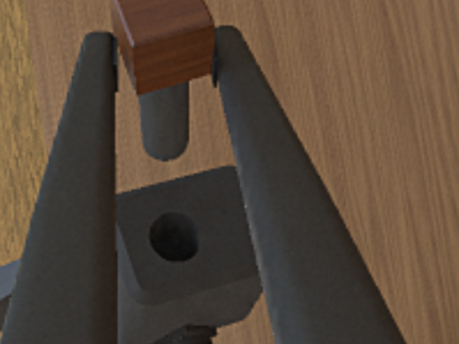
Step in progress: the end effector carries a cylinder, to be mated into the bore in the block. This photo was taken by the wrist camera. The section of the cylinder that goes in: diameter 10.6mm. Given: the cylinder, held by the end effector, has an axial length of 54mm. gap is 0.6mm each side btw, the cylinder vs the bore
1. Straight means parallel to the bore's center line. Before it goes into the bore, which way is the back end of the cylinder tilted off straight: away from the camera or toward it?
The back end is tilted 3.9° toward the camera.
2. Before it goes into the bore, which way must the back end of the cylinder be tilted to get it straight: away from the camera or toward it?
The back end must be tilted 3.9° away from the camera.
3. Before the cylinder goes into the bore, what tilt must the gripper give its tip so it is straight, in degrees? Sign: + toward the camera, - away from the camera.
+3.9°
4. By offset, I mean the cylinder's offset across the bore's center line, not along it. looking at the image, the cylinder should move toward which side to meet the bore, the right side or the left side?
the right side
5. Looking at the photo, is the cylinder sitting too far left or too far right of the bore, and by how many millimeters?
Too far left, 9 mm
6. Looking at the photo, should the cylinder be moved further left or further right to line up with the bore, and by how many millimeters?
Further right, 9 mm
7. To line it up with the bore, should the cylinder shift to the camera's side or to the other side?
the camera's side
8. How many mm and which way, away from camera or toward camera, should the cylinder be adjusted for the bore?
17 mm toward the camera.
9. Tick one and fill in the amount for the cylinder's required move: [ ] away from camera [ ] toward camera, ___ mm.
Toward camera, 17 mm
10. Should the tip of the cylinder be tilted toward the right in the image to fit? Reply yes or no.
no
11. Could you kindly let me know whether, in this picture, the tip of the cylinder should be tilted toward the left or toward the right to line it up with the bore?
The tip should be tilted toward the left.
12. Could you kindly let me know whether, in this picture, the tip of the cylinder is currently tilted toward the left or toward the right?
The tip is tilted toward the right.
